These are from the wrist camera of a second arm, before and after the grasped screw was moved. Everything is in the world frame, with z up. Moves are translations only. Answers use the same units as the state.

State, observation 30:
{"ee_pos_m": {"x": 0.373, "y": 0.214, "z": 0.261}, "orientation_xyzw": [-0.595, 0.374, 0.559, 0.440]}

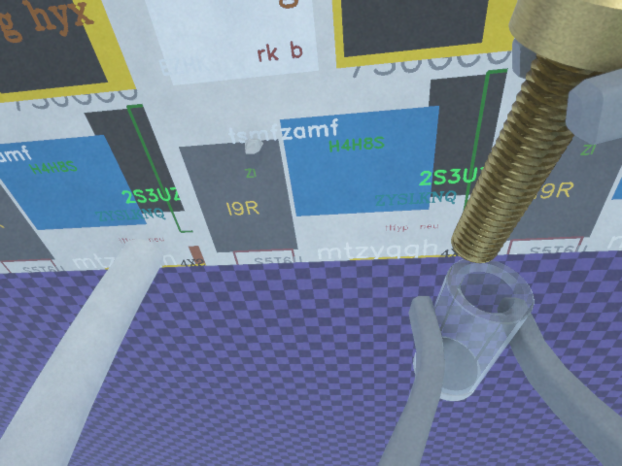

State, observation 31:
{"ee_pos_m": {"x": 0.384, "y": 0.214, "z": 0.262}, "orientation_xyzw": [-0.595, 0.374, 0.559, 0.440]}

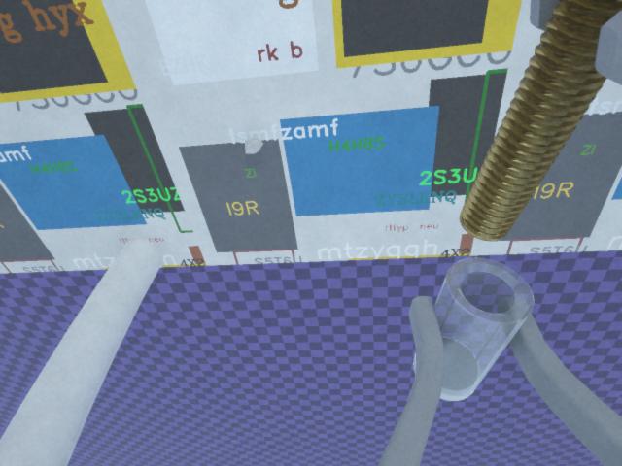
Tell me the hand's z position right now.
0.262 m
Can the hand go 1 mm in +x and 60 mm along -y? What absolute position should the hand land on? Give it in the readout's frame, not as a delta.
{"x": 0.385, "y": 0.154, "z": 0.262}
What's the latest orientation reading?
[-0.595, 0.374, 0.559, 0.440]
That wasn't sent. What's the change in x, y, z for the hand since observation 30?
{"x": 0.011, "y": 0.000, "z": 0.001}
